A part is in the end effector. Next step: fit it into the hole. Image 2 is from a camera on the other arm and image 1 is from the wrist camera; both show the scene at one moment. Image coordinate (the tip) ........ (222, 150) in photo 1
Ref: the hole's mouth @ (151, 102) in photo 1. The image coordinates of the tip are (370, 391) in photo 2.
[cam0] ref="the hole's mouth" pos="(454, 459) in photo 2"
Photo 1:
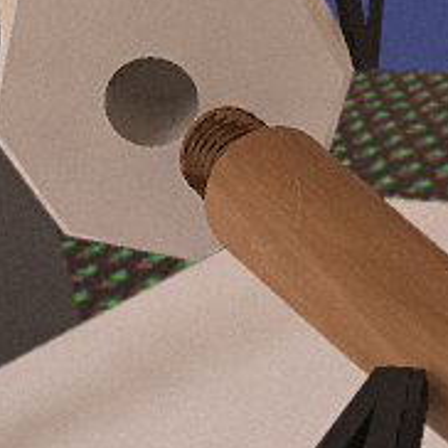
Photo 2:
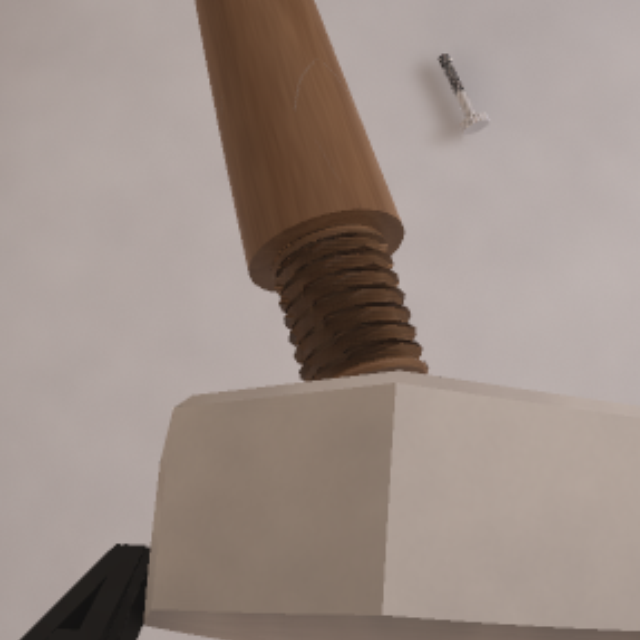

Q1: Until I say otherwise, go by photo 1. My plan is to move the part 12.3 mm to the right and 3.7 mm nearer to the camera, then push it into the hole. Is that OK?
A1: Not yet. That move goes the wrong way. Tilt the part's rear end 20° to the left and 6° further from the camera, pivoting on its tip. Shift the part 12.3 mm to the left and 3.7 mm nearer to the camera. Then push it straight in.
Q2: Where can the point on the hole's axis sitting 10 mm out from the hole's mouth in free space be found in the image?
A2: (148, 127)
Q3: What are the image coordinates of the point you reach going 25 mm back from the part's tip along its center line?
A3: (283, 206)
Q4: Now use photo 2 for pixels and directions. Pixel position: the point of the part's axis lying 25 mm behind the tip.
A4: (317, 220)
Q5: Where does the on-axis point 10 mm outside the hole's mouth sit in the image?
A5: (458, 376)
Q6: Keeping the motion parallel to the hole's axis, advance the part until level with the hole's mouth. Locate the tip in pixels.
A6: (364, 468)
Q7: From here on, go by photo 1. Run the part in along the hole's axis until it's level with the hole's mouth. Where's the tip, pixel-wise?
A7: (221, 126)
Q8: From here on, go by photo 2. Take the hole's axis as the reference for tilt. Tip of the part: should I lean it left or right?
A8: Left.
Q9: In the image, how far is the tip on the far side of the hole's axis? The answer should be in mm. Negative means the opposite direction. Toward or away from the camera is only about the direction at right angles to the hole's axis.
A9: 7.5
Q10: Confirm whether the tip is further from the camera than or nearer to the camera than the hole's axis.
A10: further
